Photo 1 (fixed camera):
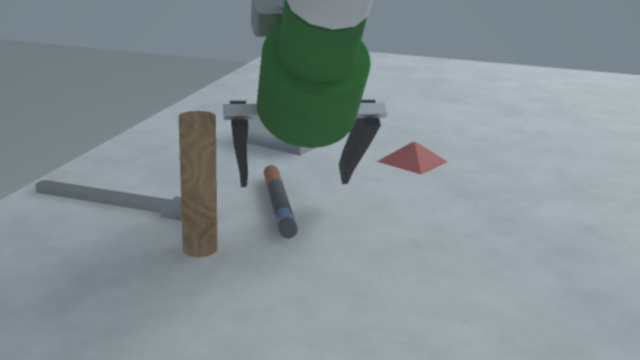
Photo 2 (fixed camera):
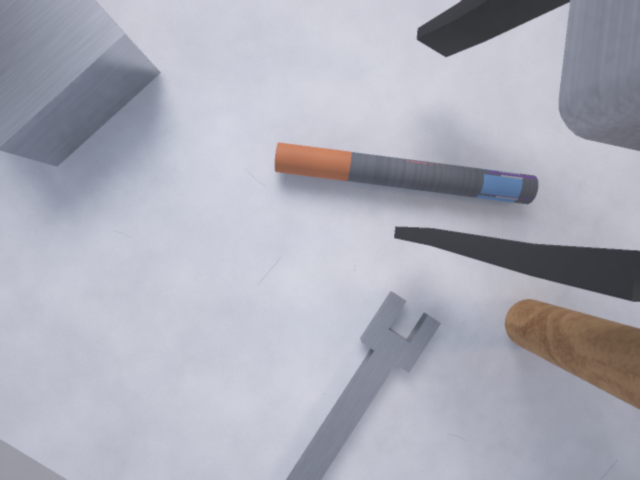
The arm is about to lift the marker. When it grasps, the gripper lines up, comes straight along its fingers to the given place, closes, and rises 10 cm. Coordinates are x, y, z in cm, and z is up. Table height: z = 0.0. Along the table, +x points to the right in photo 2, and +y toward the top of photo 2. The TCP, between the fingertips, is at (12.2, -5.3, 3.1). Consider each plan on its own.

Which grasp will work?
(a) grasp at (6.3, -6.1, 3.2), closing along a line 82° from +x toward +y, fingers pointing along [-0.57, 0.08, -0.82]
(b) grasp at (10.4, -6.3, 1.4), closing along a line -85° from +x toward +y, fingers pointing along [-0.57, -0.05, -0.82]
(b)

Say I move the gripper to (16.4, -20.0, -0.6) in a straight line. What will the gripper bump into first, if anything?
The wooden cylinder

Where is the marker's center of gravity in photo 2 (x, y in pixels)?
(402, 173)

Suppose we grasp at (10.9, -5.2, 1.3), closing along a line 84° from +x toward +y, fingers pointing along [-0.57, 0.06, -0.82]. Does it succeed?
Yes.

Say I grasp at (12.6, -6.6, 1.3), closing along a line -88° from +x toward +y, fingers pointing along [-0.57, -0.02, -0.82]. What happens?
It's held firmly, and lifts cleanly.

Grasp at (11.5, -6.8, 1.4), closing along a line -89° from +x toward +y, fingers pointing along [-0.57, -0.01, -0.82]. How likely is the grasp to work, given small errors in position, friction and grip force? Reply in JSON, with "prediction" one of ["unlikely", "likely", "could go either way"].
{"prediction": "could go either way"}

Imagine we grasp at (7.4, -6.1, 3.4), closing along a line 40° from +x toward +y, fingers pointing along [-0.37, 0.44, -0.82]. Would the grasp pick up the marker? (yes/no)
no
